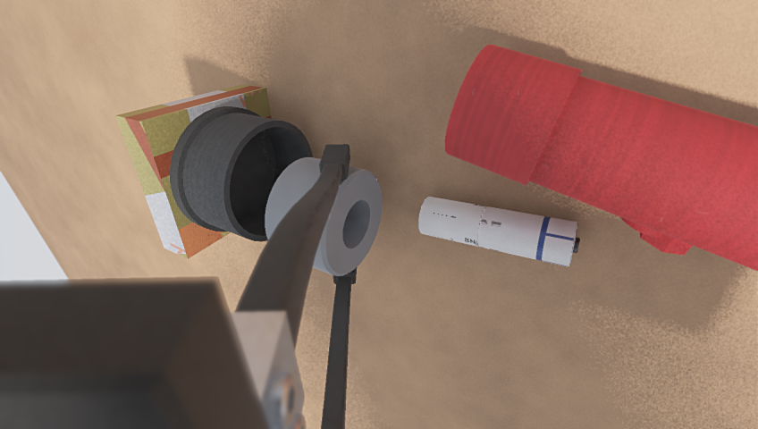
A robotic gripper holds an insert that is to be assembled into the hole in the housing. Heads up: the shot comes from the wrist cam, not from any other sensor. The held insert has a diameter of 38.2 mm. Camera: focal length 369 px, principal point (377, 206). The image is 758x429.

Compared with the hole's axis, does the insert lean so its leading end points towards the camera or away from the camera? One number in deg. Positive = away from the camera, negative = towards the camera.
0
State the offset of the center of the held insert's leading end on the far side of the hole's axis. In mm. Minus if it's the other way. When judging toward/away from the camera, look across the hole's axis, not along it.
3.4
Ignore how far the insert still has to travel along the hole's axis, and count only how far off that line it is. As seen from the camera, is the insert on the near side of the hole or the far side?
far
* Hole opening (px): (275, 182)
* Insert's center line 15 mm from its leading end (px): (335, 217)
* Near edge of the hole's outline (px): (233, 168)
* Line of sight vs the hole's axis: 48°
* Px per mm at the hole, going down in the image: 2.6
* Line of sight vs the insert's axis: 53°
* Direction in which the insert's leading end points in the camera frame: [-0.87, -0.24, 0.44]
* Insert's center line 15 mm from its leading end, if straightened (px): (335, 217)
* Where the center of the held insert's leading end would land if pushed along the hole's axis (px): (276, 199)
